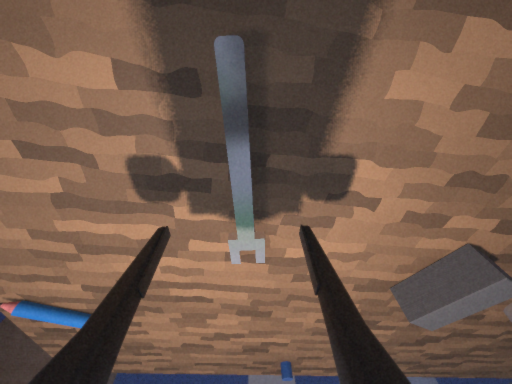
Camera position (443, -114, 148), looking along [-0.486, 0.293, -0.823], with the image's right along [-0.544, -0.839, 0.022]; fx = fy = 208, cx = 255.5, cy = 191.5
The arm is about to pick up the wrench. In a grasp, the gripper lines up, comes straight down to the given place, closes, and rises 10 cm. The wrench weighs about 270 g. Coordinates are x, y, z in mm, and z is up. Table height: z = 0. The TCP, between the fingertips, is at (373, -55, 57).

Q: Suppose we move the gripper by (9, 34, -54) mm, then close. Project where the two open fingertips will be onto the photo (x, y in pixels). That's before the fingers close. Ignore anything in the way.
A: (153, 194) and (246, 194)

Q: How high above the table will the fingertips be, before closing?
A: 3 mm

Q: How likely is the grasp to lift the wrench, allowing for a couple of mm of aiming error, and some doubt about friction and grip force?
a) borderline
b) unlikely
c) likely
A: b

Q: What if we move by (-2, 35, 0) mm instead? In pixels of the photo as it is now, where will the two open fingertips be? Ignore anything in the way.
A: (133, 253) and (253, 252)

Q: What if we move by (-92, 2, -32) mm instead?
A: (251, 265) and (333, 264)

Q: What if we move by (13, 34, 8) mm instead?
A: (107, 251) and (241, 249)
